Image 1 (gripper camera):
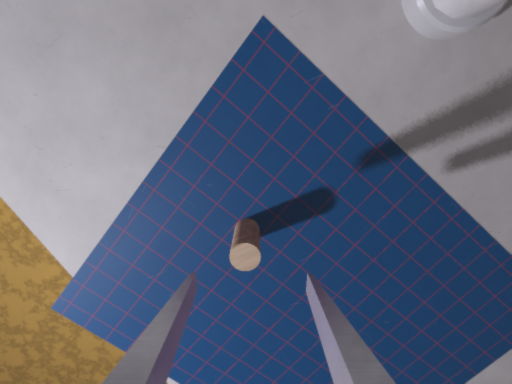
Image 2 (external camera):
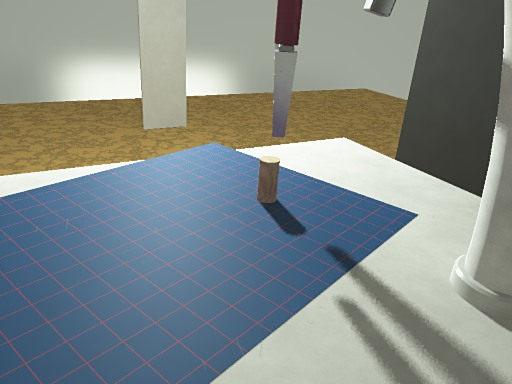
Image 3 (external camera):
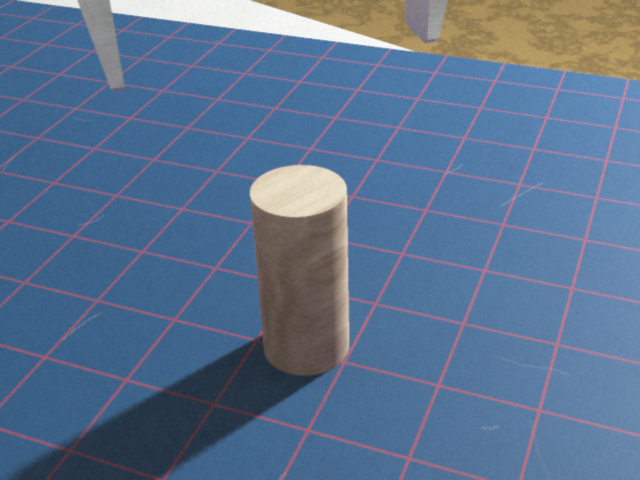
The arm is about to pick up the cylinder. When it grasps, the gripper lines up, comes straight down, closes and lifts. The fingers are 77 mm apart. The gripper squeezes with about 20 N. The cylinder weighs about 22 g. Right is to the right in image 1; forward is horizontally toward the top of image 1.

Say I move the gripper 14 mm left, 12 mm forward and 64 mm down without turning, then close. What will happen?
A finger catches its edge, and pushes it aside.
